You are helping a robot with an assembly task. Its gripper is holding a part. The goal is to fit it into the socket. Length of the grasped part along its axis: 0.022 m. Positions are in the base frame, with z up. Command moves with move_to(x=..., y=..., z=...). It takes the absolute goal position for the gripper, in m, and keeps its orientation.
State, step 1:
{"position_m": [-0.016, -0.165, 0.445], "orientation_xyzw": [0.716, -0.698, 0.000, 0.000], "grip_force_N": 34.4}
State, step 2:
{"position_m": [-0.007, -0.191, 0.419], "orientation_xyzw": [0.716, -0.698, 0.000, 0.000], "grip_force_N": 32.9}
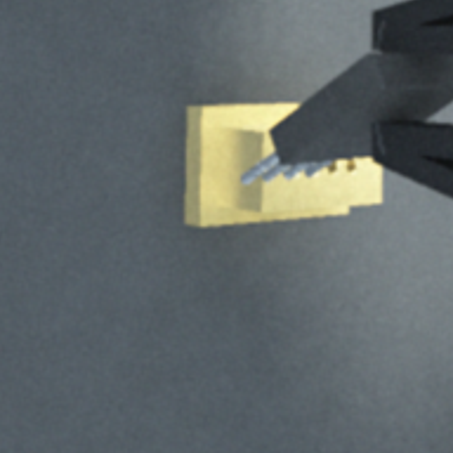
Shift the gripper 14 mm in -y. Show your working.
Now at [-0.007, -0.191, 0.419]
Move by [0.000, -0.014, 0.000]
x: -0.007 + 0.000 = -0.007
y: -0.191 - 0.014 = -0.205
z: 0.419 + 0.000 = 0.419
Answer: move_to(x=-0.007, y=-0.205, z=0.419)
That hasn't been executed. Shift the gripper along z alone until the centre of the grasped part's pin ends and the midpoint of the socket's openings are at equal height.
move_to(x=-0.007, y=-0.191, z=0.409)
